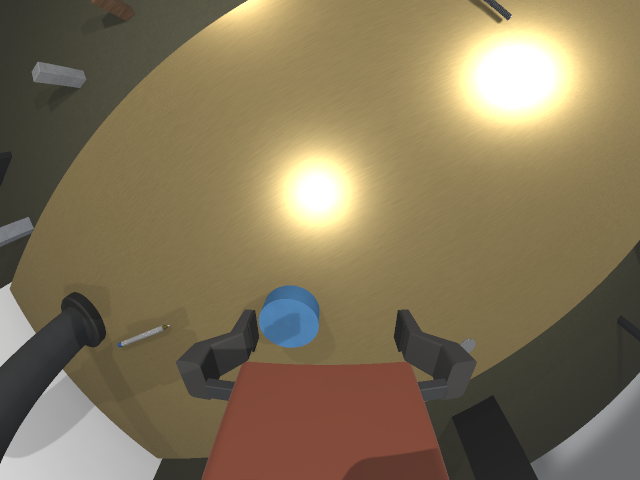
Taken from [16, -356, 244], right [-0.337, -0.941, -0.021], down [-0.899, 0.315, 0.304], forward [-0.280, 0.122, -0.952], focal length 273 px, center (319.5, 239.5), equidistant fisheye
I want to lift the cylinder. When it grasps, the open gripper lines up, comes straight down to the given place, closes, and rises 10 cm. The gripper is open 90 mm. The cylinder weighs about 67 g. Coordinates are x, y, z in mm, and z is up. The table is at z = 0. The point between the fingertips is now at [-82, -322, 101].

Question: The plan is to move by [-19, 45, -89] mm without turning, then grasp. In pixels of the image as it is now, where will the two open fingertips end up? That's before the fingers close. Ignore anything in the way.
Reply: [245, 298] and [335, 300]

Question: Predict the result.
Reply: It's held firmly, and lifts cleanly.
